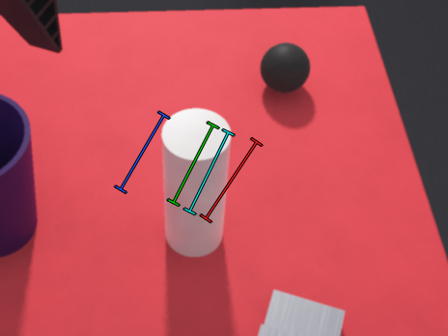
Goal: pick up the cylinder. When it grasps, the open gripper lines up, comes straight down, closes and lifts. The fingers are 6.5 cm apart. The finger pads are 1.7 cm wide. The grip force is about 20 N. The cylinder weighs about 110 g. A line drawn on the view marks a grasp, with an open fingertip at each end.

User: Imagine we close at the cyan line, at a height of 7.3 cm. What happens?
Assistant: It's held firmly, and lifts cleanly.
